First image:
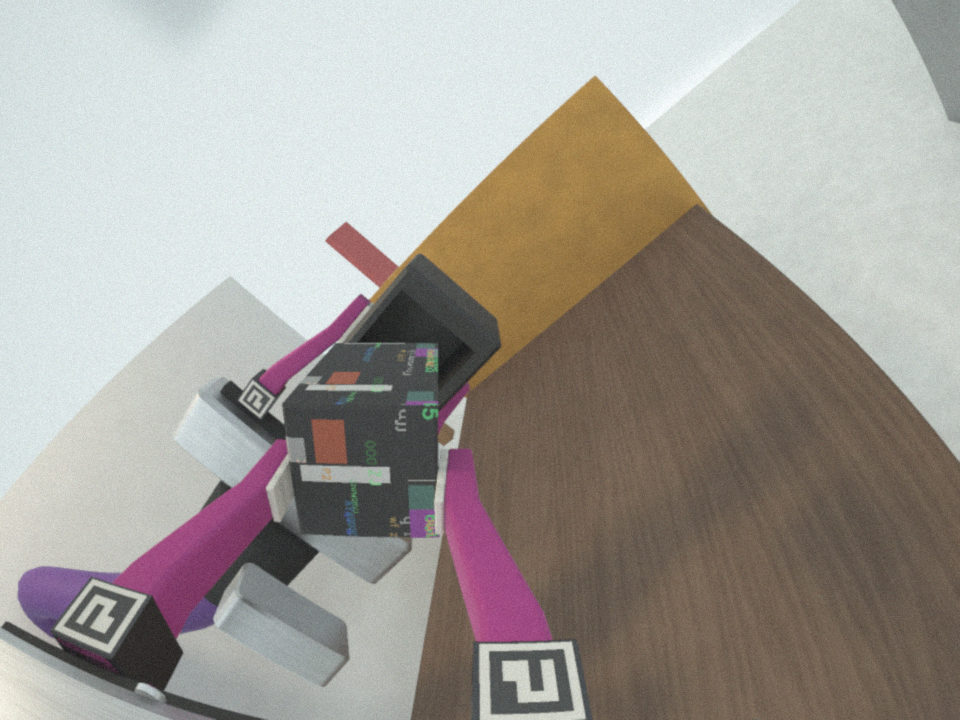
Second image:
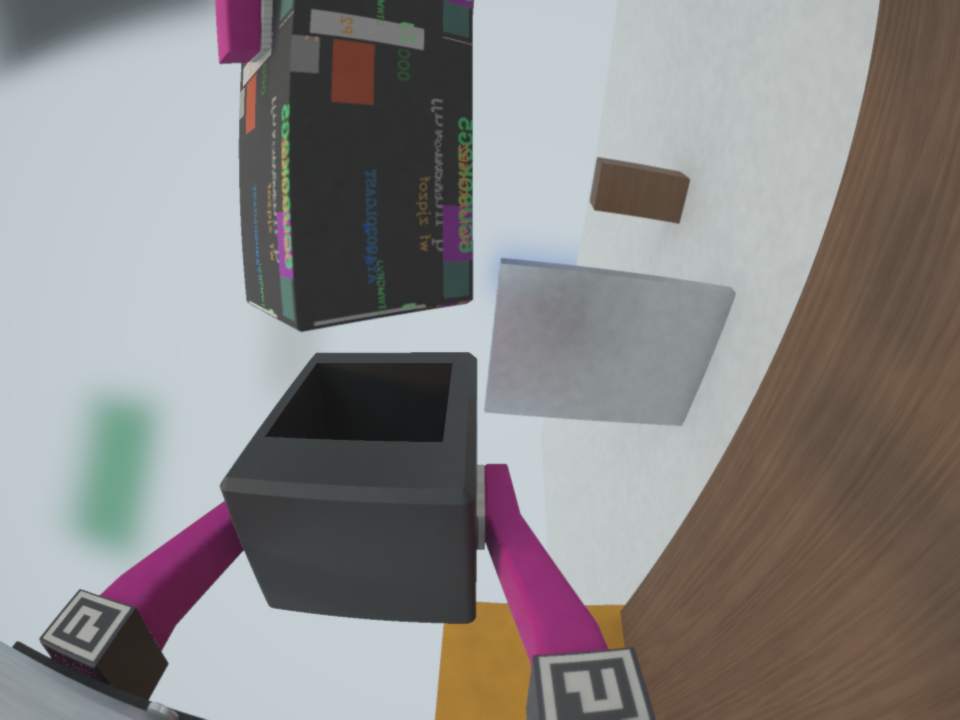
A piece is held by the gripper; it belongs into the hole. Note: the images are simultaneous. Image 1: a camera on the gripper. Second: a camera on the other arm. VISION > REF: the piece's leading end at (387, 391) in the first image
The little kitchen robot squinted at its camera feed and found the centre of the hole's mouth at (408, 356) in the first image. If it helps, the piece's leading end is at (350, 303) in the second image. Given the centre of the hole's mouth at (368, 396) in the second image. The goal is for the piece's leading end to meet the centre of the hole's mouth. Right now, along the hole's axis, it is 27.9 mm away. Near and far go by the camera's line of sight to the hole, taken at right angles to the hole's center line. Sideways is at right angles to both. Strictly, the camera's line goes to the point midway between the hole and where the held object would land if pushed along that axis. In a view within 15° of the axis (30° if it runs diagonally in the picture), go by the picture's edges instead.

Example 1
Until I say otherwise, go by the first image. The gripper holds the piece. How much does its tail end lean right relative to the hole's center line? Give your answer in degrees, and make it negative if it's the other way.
2

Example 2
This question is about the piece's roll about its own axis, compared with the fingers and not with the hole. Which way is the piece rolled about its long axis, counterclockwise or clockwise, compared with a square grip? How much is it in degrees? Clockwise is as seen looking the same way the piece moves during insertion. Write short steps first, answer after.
Across its tip, its midline runs from (341, 391) to (435, 391)
Square in the fingers, that would run from (341, 390) to (435, 391)
So it's rolled about 0°
Answer: 0°

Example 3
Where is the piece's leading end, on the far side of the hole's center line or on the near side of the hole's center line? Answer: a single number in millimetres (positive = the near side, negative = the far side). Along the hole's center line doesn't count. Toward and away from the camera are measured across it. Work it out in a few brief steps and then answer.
The first image: tip at (387, 391), hole at (408, 356)
The second image: tip at (350, 303), hole at (368, 396)
Let g be the gap along the axis, d the offset away from the first image's camera, and s the offset to the right in the first image
s ≈ -2.3 mm
In the first image it looks 16.3 mm out along the axis: 0.36 g + 0.93 d + 0.01 s = 16.3
In the second image it looks 21.6 mm out along the axis: 0.89 g - 0.46 d + 0.02 s = 21.6
Solving: g = 27.8 mm, d = 6.8 mm
Answer: -6.8

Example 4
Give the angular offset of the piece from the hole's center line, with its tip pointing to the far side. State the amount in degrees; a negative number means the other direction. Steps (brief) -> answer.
Tip at (387, 391)
50 mm back along its center line: (372, 443)
If it were straight, that would be at (361, 455)
The difference has a component of 14.6 px to the near side
At about 2.71 px/mm, that's 14.6 / 2.71 = 5.4 mm
Its tail end leans asin(5.4 / 50) = 6° that way, so its tip points to the far side
Answer: 6
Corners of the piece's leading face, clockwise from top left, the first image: (338, 344), (435, 344), (435, 435), (344, 434)
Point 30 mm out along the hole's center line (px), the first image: (398, 381)
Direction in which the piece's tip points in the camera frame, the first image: [-0.08, -0.26, 0.96]
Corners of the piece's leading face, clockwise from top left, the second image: (251, 305), (382, 286), (467, 304), (301, 332)
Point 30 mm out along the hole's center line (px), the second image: (357, 286)
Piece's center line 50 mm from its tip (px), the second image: (346, 88)
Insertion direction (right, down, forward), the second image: [0.00, 0.92, 0.40]
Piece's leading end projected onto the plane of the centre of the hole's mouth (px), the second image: (362, 409)
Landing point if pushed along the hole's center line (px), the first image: (398, 367)
